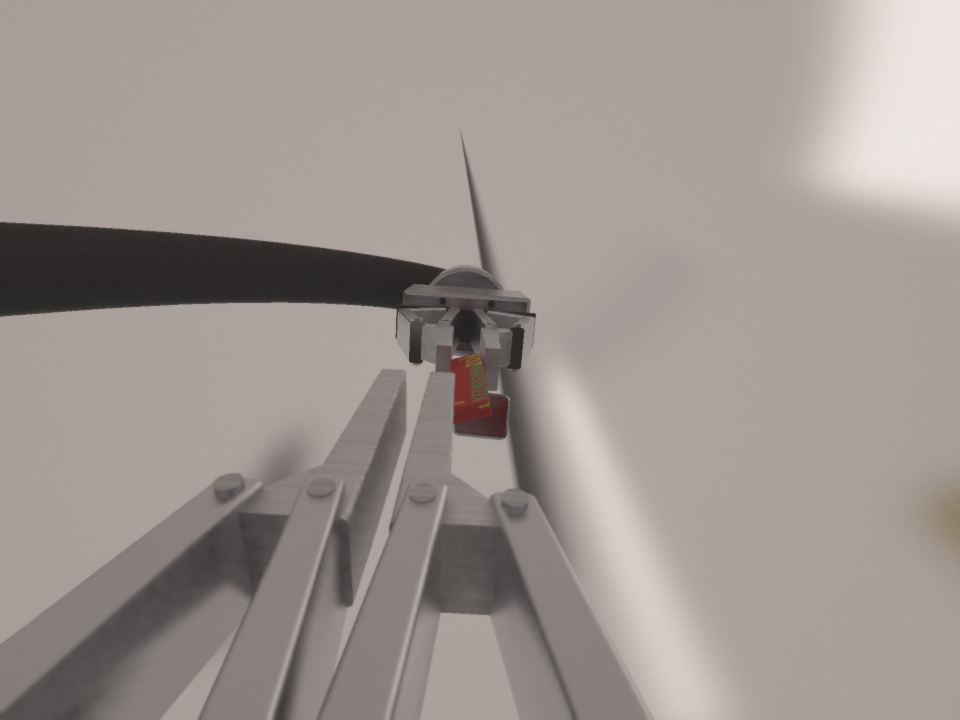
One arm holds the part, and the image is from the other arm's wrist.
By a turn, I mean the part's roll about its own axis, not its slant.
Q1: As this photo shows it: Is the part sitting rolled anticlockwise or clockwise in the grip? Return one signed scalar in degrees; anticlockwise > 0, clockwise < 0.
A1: 17
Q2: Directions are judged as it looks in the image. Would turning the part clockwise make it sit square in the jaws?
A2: yes
